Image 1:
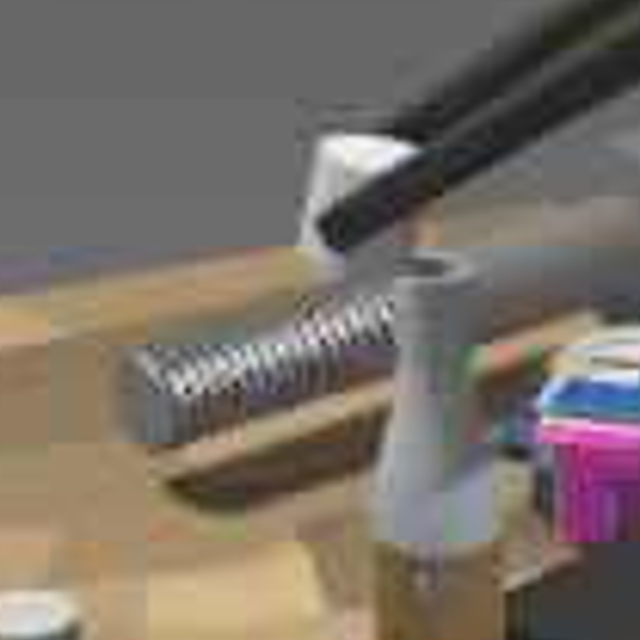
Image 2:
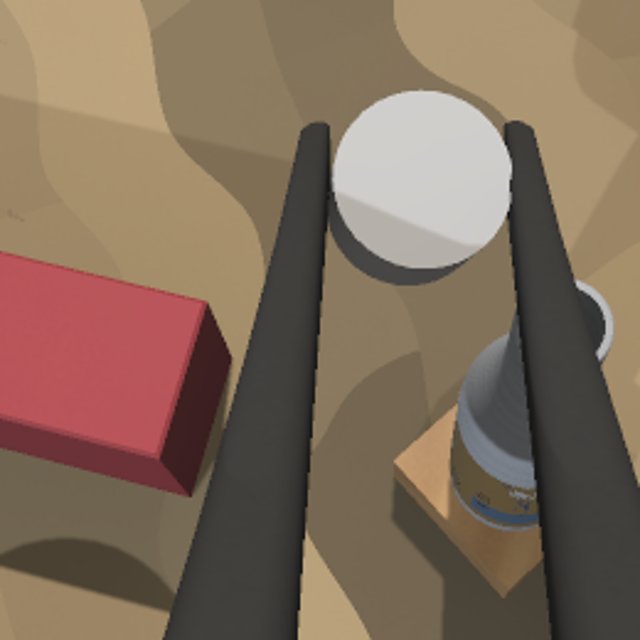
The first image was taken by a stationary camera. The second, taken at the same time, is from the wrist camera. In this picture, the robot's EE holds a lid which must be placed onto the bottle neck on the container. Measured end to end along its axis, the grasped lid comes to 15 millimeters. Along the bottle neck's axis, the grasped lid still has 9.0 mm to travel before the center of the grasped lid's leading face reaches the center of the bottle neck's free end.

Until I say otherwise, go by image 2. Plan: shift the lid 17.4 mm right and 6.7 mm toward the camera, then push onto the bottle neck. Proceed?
No. Swing the lid's top 7° left and 11° away from the camera, pivoting on its bottom. Then make that move, and push it straight on.
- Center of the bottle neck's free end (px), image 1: (432, 269)
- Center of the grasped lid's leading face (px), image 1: (355, 258)
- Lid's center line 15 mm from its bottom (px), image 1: (375, 156)
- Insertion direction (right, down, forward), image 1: [0.09, 0.86, 0.50]
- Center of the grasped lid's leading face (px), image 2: (406, 205)
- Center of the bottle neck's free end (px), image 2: (564, 325)
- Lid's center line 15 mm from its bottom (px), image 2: (422, 179)
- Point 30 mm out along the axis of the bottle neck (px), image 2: (600, 224)
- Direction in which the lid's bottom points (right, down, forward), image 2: [-0.05, 0.16, 0.99]
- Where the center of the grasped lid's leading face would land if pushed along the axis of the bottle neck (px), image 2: (406, 236)
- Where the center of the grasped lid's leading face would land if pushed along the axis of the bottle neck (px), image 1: (357, 317)
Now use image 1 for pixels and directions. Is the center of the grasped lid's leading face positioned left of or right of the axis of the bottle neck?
Left
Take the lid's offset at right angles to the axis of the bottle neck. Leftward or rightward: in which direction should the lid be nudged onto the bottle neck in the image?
Rightward
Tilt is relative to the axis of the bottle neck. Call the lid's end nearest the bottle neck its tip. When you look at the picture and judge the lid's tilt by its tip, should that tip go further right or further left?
The tip should go further right.
